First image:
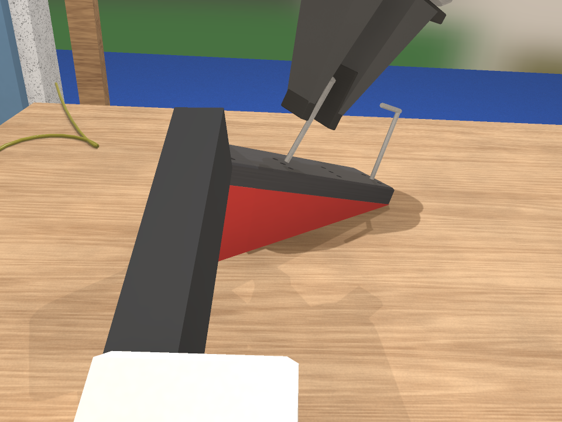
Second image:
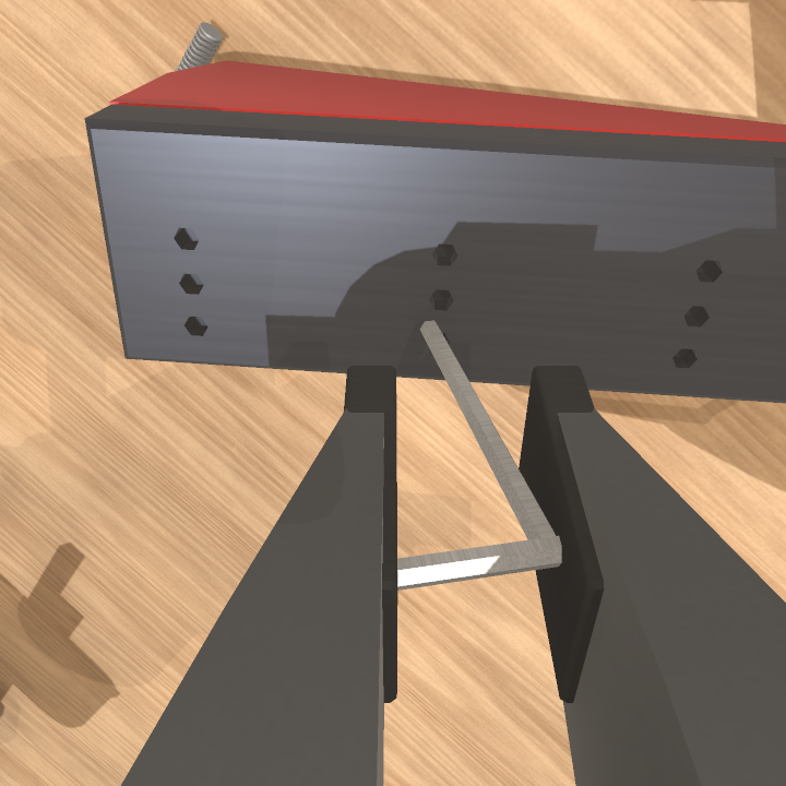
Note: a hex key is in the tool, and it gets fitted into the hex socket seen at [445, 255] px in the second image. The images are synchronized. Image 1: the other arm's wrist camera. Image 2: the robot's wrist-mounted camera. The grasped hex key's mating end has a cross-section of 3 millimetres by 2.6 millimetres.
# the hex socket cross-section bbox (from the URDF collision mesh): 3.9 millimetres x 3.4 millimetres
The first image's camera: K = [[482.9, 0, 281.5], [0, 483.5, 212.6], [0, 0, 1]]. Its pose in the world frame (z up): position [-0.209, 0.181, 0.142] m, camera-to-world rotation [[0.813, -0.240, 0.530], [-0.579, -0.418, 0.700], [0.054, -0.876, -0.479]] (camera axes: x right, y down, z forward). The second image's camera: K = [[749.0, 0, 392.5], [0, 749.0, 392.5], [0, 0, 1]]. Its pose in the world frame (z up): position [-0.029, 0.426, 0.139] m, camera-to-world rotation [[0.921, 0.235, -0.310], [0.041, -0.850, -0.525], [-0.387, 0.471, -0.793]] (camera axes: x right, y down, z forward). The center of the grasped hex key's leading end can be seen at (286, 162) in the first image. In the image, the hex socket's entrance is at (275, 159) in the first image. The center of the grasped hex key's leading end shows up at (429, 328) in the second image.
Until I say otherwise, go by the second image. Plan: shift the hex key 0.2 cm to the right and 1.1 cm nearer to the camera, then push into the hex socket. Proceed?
No. Swing the hex key's back end 15.1° to the left, pivoting on its leading end. Twist it 2.1° clockwise, as seen from its back end. Then make that move, and guide it straight in.
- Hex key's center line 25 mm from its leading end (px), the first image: (309, 121)
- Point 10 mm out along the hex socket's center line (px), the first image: (281, 142)
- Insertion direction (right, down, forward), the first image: [-0.32, 0.91, 0.28]
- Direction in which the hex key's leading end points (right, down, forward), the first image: [-0.50, 0.86, 0.09]
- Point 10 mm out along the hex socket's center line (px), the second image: (444, 281)
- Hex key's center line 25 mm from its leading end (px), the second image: (476, 415)
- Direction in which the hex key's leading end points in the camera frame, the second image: [-0.20, -0.51, 0.83]
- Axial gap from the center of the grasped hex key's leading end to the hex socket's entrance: 0.2 cm
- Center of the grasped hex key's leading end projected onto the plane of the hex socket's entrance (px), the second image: (429, 321)
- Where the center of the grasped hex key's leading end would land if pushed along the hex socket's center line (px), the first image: (284, 165)
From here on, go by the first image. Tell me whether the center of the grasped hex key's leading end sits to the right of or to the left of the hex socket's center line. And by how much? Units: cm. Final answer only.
0.6 cm right
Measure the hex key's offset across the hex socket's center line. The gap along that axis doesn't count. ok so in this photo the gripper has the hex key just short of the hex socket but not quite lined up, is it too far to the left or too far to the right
too far to the right
